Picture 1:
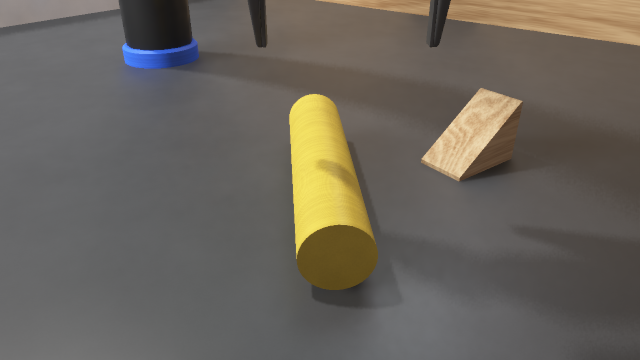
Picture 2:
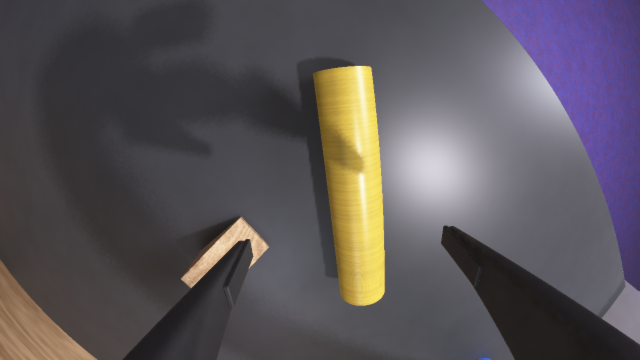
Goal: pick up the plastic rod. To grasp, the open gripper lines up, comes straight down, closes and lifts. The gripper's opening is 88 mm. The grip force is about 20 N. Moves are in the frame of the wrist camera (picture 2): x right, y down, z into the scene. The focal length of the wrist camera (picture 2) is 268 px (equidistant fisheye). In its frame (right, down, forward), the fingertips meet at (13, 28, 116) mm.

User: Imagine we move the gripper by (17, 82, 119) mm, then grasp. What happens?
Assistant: The fingers miss it, and close on air.

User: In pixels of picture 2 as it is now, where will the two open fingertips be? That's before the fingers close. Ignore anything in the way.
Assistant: (305, 299) and (397, 292)
